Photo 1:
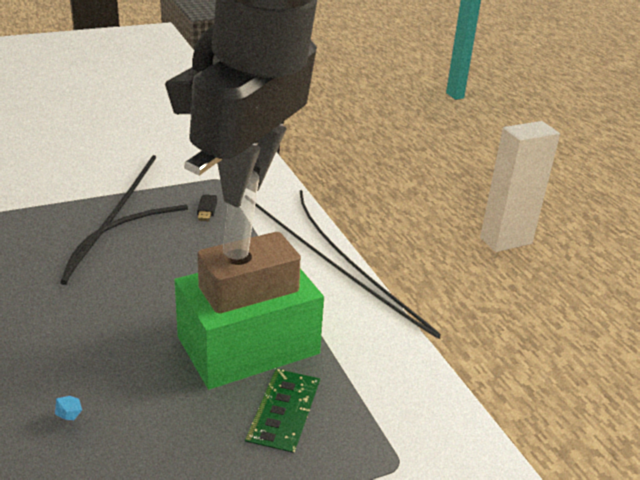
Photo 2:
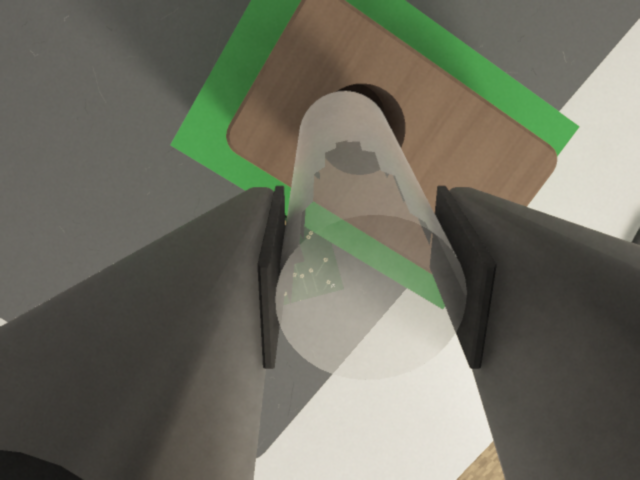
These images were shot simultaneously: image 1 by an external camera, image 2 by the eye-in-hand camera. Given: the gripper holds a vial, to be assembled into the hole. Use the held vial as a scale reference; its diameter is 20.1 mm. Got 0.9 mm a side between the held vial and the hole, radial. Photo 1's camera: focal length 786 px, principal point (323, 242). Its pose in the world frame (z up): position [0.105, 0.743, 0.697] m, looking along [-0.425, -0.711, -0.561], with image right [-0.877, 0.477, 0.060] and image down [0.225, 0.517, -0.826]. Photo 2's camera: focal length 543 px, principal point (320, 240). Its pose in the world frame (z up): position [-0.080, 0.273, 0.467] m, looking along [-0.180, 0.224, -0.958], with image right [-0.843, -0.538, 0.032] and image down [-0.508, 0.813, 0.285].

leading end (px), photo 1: (235, 251)
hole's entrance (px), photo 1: (238, 256)
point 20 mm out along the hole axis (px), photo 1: (238, 235)
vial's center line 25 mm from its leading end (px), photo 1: (238, 227)
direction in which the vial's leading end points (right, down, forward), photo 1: [-0.17, 0.76, 0.63]
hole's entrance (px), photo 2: (360, 130)
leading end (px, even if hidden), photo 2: (343, 135)
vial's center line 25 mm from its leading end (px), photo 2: (348, 168)
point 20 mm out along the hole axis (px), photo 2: (370, 139)
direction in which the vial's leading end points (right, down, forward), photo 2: [0.00, -0.42, 0.91]
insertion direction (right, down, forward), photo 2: [-0.03, -0.29, 0.96]
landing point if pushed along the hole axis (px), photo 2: (341, 132)
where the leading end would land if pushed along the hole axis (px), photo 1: (235, 260)

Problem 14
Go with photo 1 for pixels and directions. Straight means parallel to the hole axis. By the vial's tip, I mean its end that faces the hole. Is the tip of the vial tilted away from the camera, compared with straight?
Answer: Yes

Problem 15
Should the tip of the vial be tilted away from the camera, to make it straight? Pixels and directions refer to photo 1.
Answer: No

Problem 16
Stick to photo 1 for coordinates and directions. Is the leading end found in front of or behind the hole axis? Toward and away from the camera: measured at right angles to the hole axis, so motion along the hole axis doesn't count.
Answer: in front

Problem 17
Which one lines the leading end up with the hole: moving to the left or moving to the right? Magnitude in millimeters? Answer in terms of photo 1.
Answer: 2 mm right

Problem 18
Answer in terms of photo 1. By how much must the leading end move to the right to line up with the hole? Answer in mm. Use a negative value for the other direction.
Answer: 2

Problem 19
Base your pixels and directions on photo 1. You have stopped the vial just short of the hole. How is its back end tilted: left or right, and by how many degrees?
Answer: Right, 6°

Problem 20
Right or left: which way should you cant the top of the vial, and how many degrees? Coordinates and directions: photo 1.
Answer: Left, 6 degrees
